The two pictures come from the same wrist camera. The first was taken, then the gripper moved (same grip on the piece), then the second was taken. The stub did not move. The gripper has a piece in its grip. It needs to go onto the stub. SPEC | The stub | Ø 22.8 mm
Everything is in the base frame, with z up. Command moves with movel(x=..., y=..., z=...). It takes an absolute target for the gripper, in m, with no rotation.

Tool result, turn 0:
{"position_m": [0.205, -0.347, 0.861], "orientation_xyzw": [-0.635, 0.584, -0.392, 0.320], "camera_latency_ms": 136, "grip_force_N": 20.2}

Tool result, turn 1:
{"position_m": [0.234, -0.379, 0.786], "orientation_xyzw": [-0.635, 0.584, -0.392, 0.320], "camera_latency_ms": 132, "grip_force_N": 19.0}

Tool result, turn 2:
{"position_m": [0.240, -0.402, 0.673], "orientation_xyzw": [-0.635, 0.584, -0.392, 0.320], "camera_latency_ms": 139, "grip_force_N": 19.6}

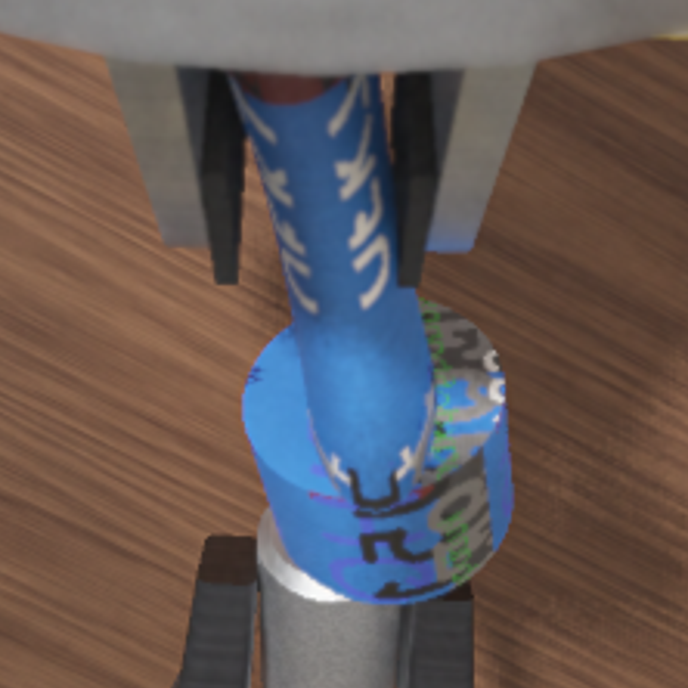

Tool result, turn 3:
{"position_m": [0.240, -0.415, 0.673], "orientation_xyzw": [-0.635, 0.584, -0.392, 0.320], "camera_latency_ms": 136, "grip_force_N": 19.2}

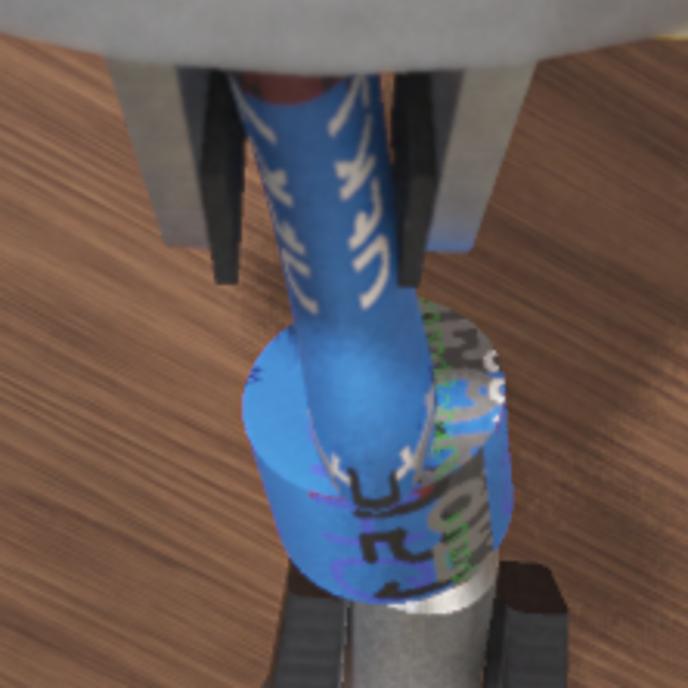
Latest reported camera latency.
136 ms
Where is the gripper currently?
[0.240, -0.415, 0.673]
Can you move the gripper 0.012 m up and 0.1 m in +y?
movel(x=0.240, y=-0.315, z=0.685)
